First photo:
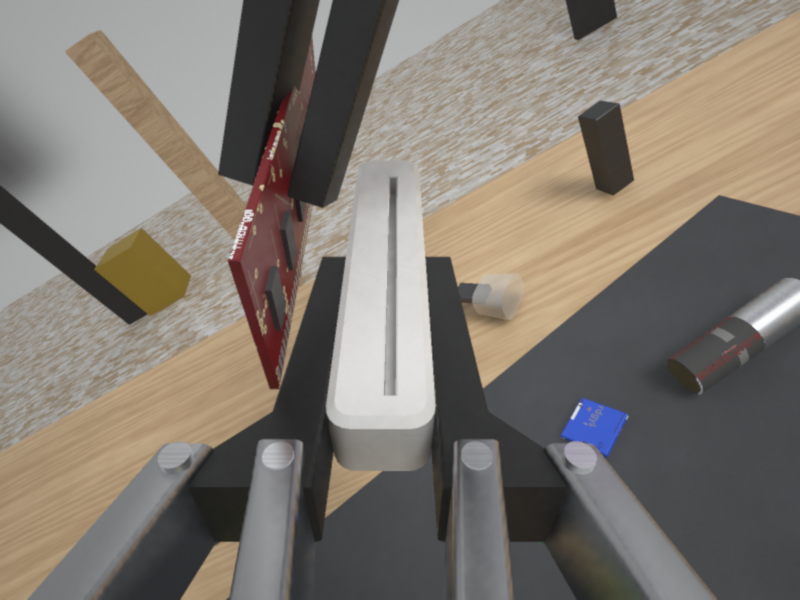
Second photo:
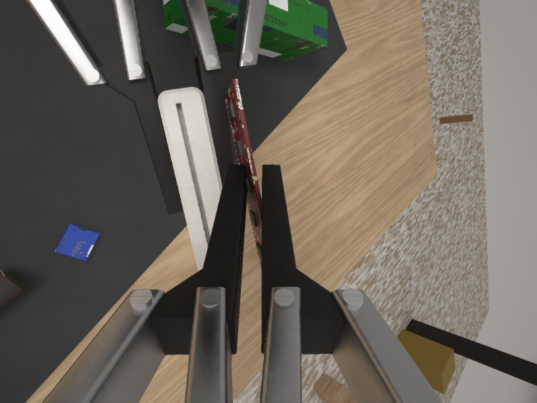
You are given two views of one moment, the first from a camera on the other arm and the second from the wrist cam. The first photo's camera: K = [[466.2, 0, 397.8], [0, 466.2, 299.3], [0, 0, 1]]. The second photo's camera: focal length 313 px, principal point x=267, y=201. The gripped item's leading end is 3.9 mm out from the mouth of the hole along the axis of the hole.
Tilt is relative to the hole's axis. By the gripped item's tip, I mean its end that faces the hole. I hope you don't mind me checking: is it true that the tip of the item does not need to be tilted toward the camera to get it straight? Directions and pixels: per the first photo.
No
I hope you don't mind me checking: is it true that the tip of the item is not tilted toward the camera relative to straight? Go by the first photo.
Yes
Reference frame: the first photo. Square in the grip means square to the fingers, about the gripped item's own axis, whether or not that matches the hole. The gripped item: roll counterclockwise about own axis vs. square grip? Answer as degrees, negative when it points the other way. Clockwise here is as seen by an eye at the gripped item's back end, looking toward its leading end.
12
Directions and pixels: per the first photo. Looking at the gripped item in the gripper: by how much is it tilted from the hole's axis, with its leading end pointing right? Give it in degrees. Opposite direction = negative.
-1
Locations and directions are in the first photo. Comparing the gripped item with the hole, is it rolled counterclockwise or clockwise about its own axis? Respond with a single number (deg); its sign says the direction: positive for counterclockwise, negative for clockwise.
1
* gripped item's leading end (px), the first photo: x=303, y=242
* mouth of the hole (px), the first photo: x=391, y=256
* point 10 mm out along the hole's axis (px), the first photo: x=391, y=220
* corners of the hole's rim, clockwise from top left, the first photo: x=389, y=178, x=396, y=178, x=395, y=388, x=383, y=388
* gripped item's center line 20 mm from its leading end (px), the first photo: x=291, y=165
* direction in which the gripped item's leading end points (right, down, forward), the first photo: [-0.04, 0.66, 0.75]
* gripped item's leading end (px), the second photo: x=245, y=187
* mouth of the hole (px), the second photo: x=198, y=194
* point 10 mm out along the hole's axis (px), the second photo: x=200, y=198
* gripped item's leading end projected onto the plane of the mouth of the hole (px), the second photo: x=243, y=185
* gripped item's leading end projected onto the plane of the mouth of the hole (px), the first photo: x=305, y=255
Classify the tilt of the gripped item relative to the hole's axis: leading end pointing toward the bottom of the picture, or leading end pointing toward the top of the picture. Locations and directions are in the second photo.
down
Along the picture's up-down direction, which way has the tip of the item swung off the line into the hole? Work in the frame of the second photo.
Downward
